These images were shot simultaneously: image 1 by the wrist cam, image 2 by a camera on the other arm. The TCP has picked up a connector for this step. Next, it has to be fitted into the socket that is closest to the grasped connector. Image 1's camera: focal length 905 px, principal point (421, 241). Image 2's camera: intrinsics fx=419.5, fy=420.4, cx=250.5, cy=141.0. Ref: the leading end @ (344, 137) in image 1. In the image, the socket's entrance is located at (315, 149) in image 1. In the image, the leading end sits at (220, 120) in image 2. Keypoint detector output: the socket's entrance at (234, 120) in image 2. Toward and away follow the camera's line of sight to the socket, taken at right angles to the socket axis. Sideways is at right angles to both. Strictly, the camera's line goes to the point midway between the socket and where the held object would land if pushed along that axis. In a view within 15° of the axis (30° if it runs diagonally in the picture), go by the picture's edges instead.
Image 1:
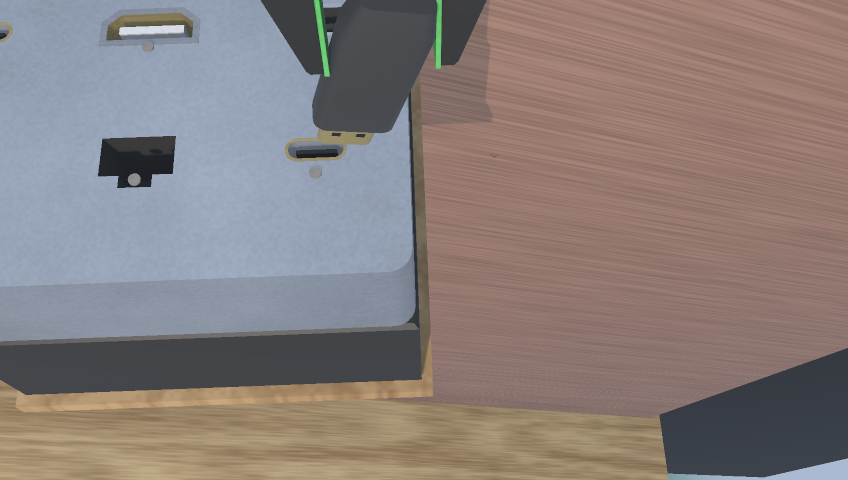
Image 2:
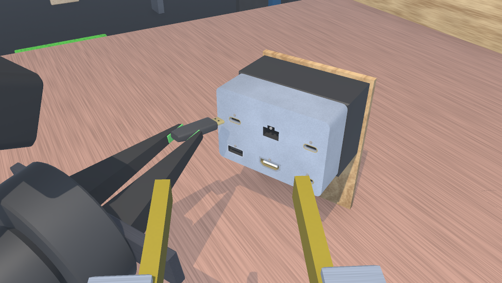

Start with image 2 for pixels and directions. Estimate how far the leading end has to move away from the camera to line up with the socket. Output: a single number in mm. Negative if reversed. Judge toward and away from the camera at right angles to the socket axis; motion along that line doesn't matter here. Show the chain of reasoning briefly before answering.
Image 2: leading end at (220, 120), socket at (234, 120)
Image 1: leading end at (344, 137), socket at (315, 149)
Let g be the gap along the axis, d the offset away from image 2's camera, and s the offset downward in image 2
s ≈ -5.9 mm
In image 2 it looks 7.2 mm out along the axis: 0.73 g + 0.69 d + 0.01 s = 7.2
In image 1 it looks 4.6 mm across the axis (right is positive): 0.84 d - 0.54 s = 4.6
Solving: g = 8.4 mm, d = 1.7 mm
So: -1.7
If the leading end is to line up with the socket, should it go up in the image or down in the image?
down
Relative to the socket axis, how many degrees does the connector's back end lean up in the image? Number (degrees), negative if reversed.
13
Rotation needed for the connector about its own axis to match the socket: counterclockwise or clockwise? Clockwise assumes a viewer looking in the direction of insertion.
clockwise
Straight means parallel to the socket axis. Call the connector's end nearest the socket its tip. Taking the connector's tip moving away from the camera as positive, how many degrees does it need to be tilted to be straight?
8°
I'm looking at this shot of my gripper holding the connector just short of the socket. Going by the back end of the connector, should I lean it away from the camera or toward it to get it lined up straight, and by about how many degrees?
Toward the camera, 8°
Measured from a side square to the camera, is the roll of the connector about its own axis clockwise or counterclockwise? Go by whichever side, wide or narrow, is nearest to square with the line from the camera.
clockwise
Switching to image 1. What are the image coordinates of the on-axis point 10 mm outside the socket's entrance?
(307, 116)
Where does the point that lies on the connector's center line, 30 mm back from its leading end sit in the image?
(386, 27)
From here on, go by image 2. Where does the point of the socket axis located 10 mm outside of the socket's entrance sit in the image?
(226, 127)
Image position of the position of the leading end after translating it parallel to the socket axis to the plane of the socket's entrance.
(228, 114)
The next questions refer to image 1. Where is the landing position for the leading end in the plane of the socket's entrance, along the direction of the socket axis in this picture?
(348, 164)
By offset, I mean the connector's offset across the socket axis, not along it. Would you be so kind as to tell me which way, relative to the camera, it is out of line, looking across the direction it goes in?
Toward the camera
